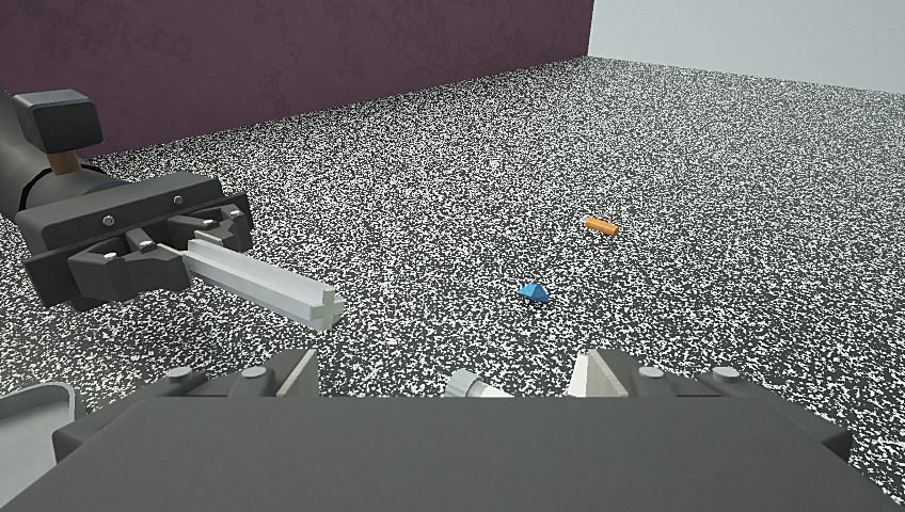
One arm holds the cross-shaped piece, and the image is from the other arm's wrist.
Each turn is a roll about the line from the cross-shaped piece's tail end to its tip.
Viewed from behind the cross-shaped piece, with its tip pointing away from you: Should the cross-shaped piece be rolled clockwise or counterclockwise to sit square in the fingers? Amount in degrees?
Clockwise, 19 deg
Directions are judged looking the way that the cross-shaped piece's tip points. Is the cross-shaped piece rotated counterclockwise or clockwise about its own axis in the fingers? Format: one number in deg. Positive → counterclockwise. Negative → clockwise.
19
